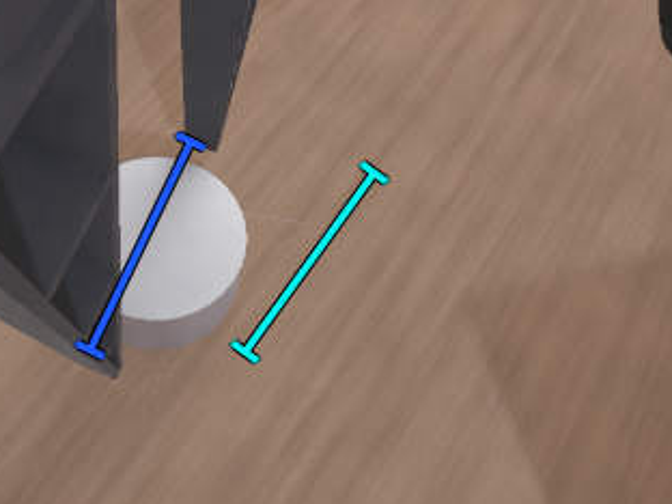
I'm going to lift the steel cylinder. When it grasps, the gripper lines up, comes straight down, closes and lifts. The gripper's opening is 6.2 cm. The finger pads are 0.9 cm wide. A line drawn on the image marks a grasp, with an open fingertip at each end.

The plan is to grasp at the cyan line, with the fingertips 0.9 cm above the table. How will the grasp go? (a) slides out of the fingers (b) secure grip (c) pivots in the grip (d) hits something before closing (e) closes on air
e
